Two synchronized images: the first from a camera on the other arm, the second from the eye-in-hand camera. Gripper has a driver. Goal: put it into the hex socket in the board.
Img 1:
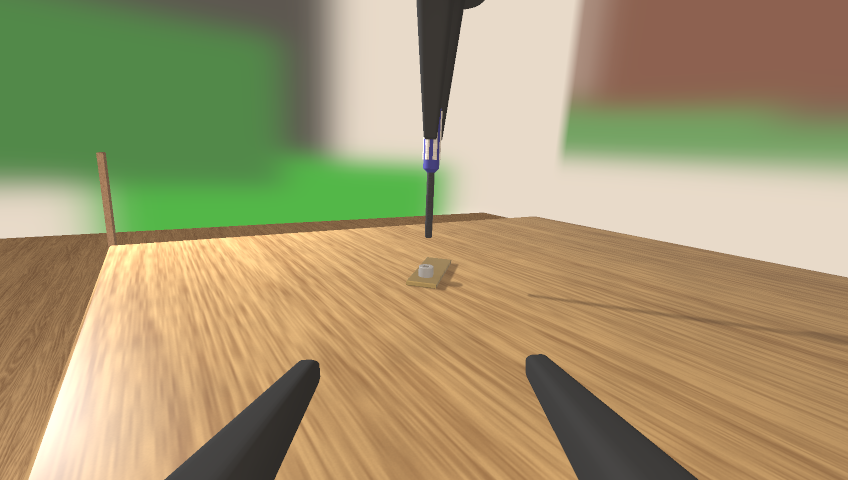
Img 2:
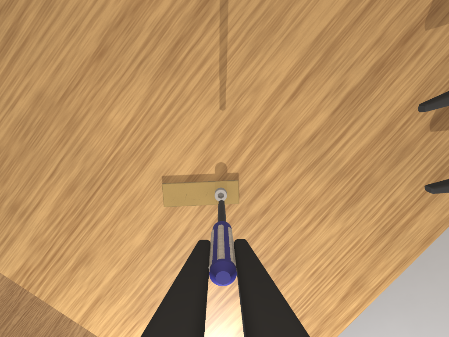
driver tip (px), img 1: (428, 237)
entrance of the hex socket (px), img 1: (426, 266)
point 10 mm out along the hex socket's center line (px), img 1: (426, 254)
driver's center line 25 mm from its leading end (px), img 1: (429, 207)
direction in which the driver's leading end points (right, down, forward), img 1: [-0.04, 0.98, 0.21]
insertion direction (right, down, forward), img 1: [-0.06, 0.97, 0.22]
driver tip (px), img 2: (221, 202)
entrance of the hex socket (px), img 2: (220, 195)
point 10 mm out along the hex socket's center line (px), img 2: (220, 198)
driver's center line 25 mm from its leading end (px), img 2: (221, 212)
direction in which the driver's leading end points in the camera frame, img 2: [-0.02, -0.17, 0.98]
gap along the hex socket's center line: 25.0 mm
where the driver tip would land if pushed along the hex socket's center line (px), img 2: (221, 195)
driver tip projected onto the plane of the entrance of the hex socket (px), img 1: (426, 266)

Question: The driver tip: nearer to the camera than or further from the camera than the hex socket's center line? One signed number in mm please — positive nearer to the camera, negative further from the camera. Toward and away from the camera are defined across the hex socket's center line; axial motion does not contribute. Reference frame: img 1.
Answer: 0.6

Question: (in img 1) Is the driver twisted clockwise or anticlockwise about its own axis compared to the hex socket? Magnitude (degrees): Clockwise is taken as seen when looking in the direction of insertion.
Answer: Can't tell exactly from this view: probably between 11° clockwise and 27° anticlockwise. A closer look or another angle would help.

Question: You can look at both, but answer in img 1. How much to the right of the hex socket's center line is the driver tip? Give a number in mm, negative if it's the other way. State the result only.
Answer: 0.3

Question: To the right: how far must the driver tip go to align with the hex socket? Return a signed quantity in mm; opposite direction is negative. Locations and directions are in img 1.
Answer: -0.3

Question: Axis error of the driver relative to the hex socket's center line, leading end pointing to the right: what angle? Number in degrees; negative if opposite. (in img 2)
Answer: 0
